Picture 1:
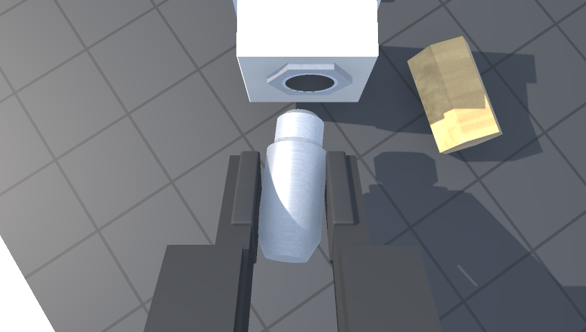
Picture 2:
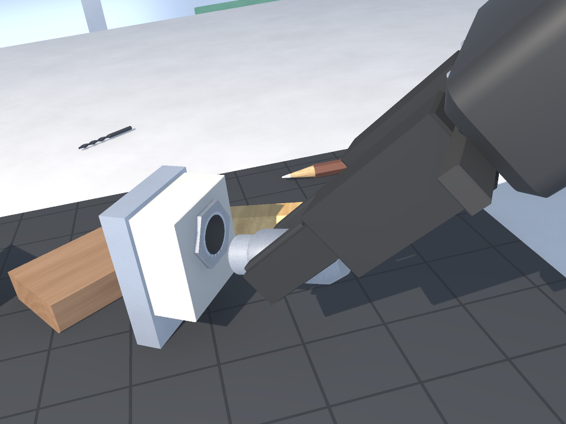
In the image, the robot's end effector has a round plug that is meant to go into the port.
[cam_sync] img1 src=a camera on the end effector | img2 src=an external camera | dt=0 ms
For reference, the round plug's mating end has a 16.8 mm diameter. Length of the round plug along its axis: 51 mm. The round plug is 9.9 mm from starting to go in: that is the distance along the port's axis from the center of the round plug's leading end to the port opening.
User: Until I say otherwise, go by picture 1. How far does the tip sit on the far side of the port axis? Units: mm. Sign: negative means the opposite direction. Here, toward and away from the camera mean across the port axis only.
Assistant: 6.9
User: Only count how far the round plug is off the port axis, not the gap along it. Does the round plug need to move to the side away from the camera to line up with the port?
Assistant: No
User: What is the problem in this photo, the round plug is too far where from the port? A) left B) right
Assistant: A
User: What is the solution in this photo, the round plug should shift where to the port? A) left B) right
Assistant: B
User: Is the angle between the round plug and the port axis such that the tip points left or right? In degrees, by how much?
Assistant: right, 6°
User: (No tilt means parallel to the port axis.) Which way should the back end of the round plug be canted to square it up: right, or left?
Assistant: It should be canted right.
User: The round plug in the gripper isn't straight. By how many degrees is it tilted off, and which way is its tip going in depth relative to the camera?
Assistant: 10°, tip away from the camera
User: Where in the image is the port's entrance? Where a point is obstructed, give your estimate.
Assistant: (309, 83)
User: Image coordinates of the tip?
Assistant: (301, 116)
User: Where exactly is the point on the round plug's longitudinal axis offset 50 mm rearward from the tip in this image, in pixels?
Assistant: (286, 256)
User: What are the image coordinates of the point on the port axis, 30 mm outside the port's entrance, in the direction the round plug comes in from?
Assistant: (310, 168)
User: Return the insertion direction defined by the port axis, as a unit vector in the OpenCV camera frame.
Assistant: [0.00, -0.98, 0.17]
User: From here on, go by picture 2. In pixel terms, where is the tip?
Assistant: (235, 254)
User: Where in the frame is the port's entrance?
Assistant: (215, 234)
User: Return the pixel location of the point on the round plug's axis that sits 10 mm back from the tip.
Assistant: (255, 254)
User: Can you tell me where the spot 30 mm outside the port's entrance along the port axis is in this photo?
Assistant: (280, 241)
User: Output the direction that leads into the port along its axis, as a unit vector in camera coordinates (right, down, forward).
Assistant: [-0.93, -0.08, 0.37]
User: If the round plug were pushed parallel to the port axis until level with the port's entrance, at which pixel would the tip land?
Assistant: (214, 251)
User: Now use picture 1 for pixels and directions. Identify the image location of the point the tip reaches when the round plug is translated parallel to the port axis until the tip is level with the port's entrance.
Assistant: (301, 89)
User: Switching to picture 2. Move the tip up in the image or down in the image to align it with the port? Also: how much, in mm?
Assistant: up, 7.4 mm
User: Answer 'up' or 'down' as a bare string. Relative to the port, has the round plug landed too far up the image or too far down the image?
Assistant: down
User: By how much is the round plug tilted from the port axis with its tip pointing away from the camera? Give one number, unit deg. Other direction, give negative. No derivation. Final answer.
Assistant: 10
